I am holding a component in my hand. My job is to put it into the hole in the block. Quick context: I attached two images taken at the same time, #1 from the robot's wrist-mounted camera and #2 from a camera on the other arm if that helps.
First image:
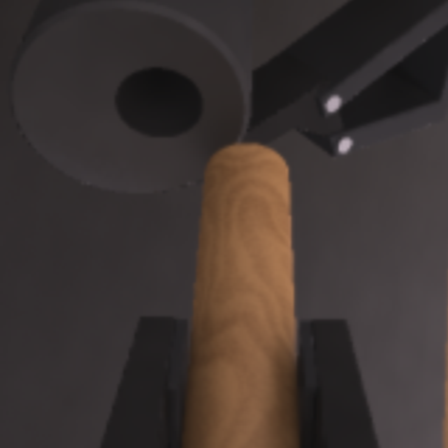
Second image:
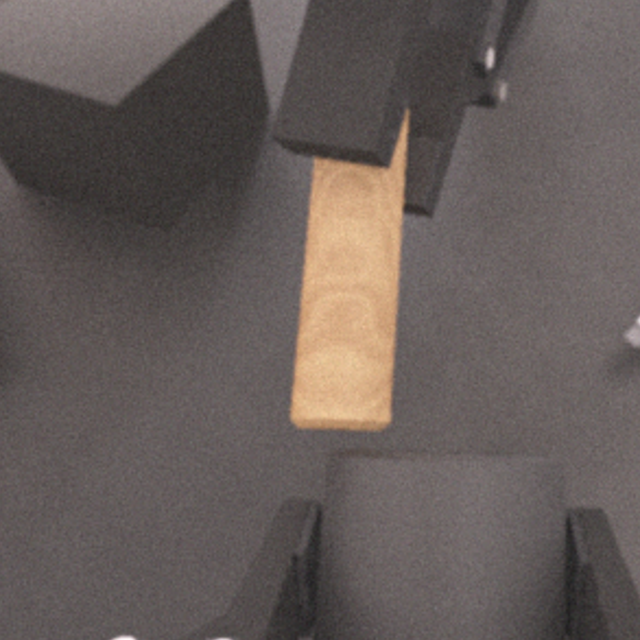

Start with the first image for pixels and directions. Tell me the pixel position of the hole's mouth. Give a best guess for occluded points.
(159, 103)
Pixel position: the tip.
(246, 171)
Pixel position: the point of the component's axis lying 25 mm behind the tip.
(245, 254)
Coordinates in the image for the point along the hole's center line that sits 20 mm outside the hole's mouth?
(148, 164)
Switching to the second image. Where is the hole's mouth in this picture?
(444, 452)
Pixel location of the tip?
(340, 429)
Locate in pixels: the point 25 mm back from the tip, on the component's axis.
(349, 304)
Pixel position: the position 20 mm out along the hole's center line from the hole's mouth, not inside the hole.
(448, 361)
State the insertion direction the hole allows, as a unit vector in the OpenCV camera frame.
[-0.03, 0.98, -0.21]
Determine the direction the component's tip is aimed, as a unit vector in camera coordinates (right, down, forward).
[-0.03, 0.98, -0.21]
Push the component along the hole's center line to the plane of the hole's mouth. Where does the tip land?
(338, 449)
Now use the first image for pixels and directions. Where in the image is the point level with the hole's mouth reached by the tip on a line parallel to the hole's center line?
(247, 159)
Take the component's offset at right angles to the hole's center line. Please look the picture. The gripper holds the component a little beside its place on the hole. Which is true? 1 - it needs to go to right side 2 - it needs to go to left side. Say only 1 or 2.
2
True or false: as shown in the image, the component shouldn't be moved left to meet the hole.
False
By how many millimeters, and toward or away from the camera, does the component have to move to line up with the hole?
14.0 mm toward the camera.
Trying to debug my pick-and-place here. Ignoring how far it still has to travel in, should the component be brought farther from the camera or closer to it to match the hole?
Closer
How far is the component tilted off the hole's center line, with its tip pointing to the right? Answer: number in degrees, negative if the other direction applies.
0
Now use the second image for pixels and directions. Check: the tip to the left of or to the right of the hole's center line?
Left
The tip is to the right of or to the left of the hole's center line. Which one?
Left
